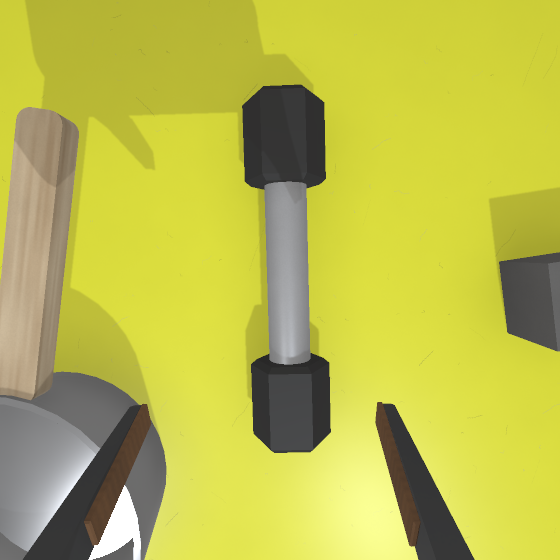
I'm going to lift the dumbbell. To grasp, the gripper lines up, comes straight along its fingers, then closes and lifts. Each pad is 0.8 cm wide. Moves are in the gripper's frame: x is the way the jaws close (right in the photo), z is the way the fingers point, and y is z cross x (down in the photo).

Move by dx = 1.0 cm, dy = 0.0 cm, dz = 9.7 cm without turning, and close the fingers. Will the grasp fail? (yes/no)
yes
